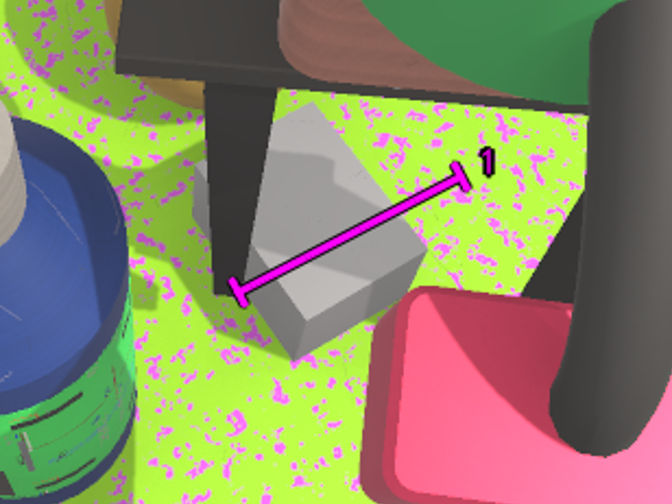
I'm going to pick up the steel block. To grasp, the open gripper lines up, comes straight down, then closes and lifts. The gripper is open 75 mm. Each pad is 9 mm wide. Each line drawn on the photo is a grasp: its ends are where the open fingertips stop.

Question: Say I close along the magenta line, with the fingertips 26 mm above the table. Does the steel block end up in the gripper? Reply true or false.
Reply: true
